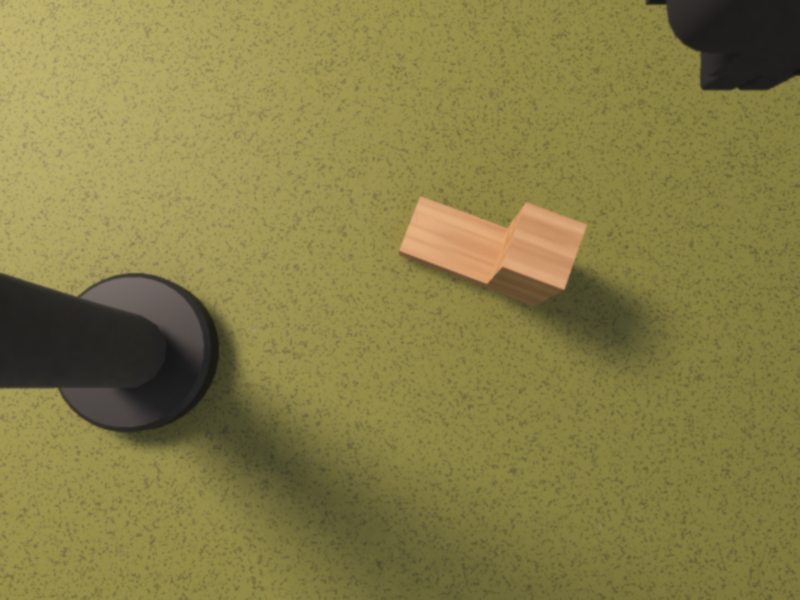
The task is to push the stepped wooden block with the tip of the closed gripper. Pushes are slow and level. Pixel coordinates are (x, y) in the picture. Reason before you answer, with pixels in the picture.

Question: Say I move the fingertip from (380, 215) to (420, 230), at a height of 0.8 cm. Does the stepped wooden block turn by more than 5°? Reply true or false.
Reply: Center of mass: (510, 254)
The line of the push goes through the center of mass.
That leaves almost no lever to turn it.
Answer: false
